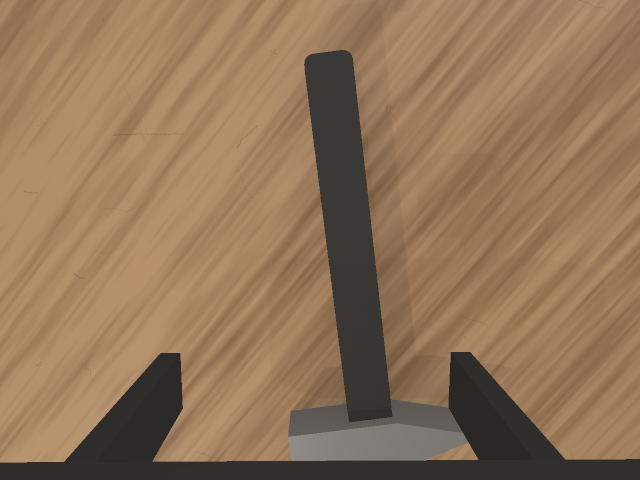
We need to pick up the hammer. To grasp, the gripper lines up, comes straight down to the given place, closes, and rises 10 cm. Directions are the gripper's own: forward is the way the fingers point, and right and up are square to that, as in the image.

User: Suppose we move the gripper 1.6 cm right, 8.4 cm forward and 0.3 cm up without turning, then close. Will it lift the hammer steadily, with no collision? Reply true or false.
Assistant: true

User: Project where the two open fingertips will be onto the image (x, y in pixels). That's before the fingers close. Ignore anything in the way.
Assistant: (270, 293) and (430, 292)
